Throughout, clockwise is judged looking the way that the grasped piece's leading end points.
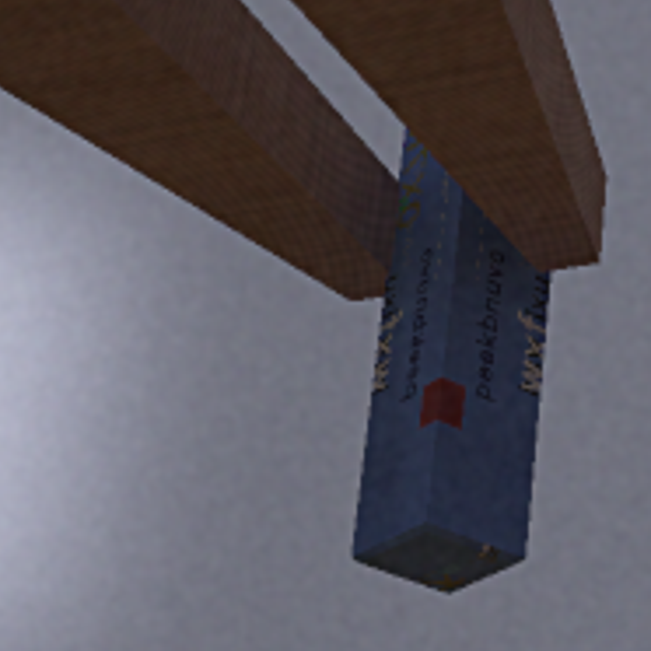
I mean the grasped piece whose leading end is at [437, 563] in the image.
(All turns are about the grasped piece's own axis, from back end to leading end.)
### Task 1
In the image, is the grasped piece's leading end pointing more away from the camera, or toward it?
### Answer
toward
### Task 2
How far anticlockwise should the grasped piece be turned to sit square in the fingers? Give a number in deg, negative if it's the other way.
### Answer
27
